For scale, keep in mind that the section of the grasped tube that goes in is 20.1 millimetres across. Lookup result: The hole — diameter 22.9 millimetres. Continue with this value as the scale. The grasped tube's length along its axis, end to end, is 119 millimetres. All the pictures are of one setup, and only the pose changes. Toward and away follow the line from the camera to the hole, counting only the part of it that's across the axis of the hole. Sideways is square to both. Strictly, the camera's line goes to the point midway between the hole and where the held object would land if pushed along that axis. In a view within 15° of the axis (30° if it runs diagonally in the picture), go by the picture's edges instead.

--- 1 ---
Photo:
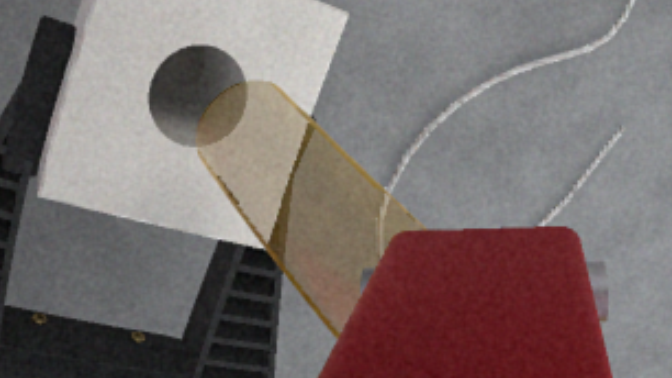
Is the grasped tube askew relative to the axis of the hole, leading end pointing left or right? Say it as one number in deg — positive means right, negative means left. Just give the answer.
-8
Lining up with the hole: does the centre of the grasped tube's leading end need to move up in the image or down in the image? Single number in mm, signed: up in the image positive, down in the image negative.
0.0
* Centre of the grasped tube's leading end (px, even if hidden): (244, 128)
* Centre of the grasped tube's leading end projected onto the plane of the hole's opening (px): (211, 93)

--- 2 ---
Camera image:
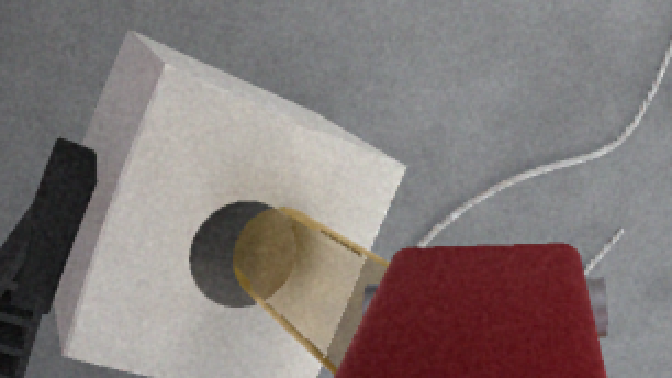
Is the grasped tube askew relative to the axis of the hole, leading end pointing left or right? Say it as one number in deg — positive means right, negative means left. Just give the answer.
-3
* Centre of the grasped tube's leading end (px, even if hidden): (278, 254)
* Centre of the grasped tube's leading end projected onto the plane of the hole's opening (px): (275, 252)

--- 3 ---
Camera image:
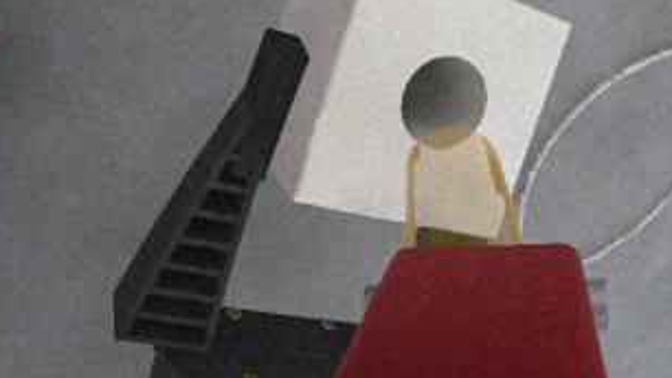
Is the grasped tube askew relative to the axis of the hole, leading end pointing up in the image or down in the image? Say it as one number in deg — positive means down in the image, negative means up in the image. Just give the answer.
-16
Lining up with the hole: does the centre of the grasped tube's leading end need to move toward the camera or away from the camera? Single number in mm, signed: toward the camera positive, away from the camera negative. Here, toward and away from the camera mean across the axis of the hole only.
-3.2
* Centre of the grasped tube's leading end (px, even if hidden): (452, 169)
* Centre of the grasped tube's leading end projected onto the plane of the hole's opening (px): (409, 140)

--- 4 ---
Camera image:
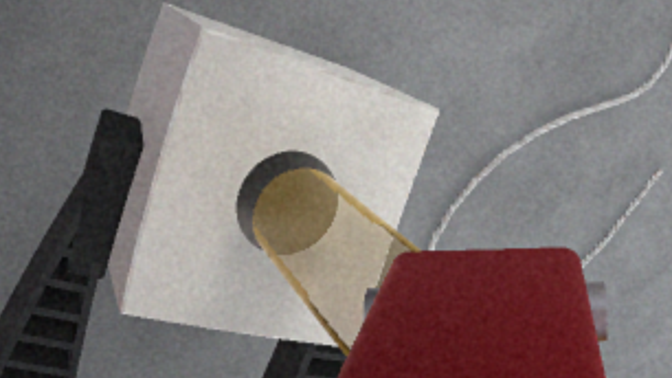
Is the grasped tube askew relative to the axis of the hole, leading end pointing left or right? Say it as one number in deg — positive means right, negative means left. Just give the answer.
0
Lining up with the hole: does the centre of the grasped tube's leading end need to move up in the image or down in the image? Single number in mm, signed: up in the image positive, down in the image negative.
0.0
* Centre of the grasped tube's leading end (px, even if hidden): (298, 215)
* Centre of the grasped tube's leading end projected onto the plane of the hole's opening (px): (288, 204)

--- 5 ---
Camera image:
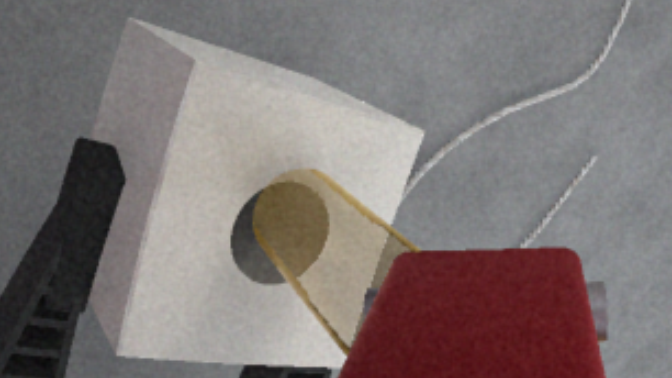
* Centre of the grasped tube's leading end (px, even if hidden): (298, 215)
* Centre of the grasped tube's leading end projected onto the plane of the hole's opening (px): (291, 208)
